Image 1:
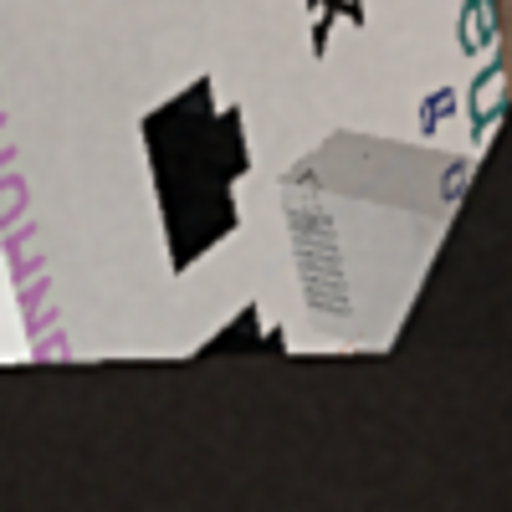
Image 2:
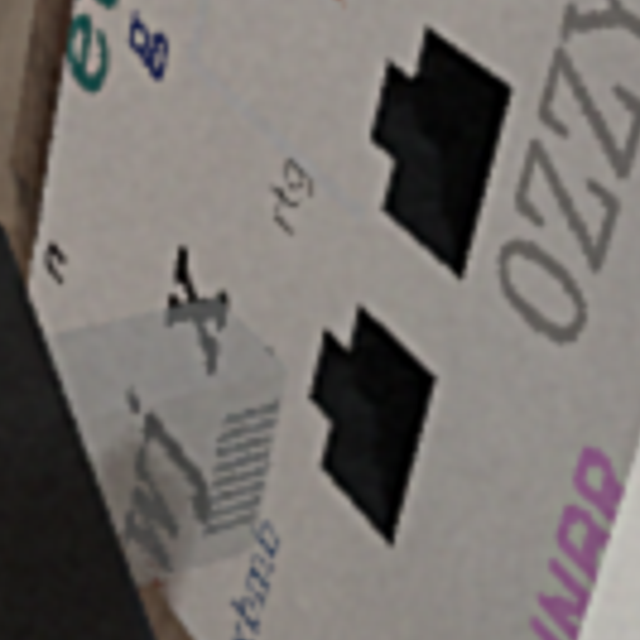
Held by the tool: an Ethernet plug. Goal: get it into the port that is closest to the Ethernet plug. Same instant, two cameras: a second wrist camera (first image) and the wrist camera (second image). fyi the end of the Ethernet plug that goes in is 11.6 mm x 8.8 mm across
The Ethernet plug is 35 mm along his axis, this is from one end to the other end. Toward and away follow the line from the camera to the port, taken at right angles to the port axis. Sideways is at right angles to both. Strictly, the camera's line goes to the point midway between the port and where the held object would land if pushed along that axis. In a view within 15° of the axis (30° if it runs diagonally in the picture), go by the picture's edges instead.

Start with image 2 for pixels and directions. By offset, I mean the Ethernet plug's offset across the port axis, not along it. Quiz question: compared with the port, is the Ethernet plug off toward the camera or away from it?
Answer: Toward it

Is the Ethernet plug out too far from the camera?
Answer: No

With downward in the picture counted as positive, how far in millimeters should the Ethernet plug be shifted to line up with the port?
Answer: +2 mm

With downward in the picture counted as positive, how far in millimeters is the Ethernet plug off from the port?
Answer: -2 mm

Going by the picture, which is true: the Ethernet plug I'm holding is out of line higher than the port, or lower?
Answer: higher
